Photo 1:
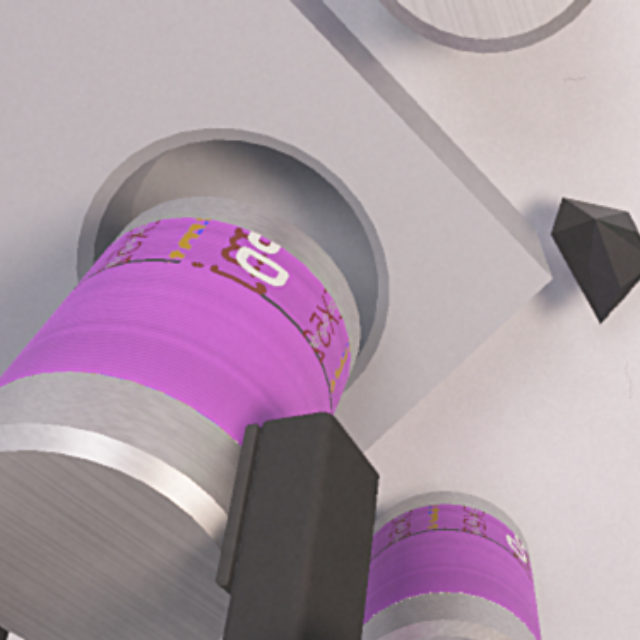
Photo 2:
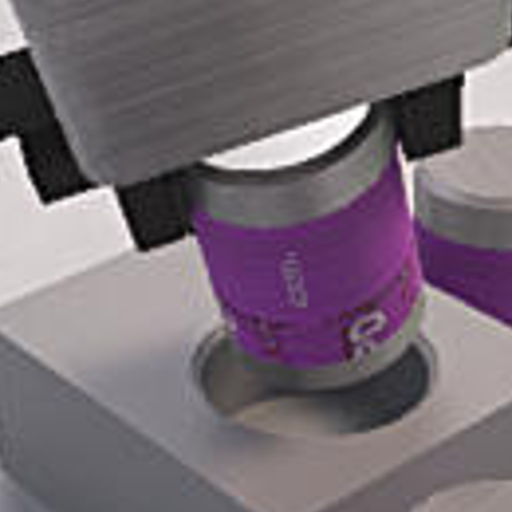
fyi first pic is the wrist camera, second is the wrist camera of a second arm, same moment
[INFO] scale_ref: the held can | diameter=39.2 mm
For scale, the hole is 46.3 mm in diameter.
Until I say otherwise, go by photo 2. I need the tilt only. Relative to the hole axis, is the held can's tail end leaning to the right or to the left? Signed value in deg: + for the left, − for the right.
10
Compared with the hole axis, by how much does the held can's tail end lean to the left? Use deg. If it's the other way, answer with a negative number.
10
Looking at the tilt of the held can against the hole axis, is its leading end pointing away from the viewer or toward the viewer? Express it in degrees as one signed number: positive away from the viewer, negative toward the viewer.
16
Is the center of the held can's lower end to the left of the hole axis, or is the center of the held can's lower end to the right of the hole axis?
Right
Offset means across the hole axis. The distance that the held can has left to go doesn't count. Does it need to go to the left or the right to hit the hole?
left
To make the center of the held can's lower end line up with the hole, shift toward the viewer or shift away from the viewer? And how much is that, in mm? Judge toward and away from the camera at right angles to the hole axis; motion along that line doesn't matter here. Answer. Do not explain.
0.5 mm away
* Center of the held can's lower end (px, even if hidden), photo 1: [238, 307]
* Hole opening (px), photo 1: [236, 285]
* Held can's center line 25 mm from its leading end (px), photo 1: [182, 402]
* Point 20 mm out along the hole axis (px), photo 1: [211, 319]
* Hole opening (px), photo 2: [314, 364]
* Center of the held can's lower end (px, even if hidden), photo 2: [326, 318]
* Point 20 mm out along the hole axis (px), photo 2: [314, 278]
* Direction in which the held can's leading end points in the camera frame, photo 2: [0.22, 0.60, 0.77]
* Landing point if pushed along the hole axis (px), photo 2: [326, 365]
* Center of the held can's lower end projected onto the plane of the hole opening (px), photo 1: [250, 288]
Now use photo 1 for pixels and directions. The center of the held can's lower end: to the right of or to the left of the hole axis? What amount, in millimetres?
2.3 mm right
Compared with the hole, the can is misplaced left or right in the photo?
Right
